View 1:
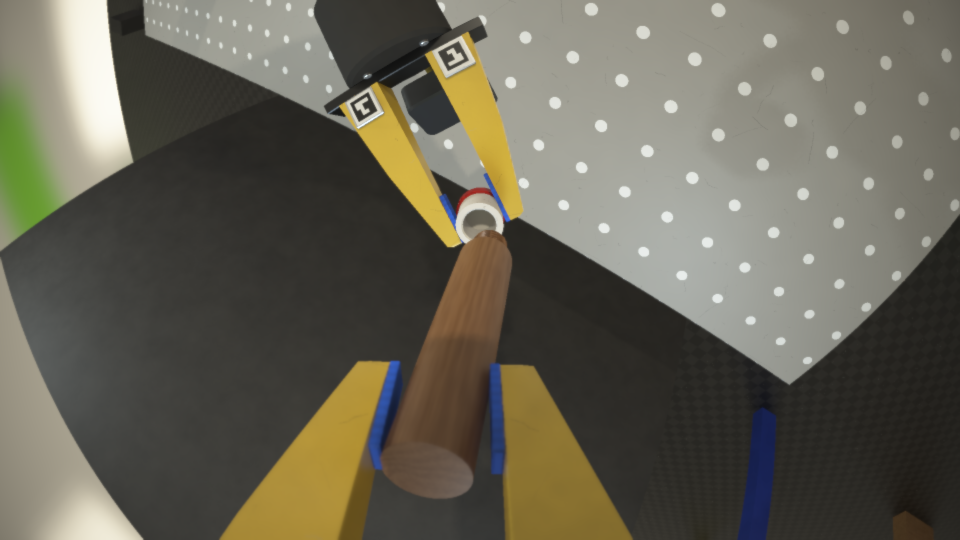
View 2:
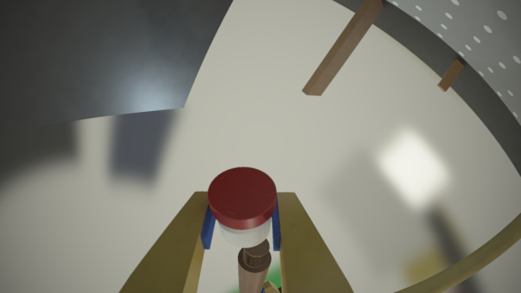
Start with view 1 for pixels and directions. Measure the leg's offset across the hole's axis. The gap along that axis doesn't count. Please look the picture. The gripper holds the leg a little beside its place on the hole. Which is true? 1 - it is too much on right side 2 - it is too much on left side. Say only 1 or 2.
1
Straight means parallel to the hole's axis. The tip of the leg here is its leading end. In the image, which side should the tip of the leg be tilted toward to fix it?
Left
